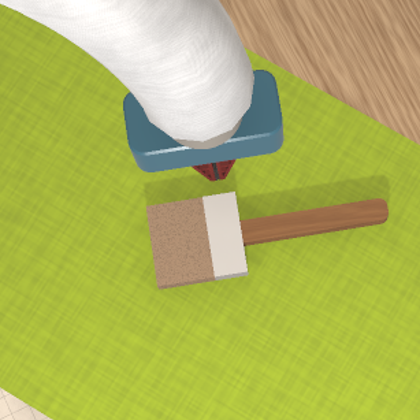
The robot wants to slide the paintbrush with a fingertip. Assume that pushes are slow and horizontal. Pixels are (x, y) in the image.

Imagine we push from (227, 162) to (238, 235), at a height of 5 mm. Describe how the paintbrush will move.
It slides along with almost no turn.
